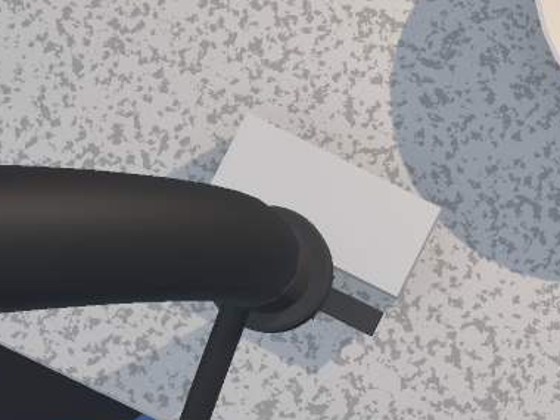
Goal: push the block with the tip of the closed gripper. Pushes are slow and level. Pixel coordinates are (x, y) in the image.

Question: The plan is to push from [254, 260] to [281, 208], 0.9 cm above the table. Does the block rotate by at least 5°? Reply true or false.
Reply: true
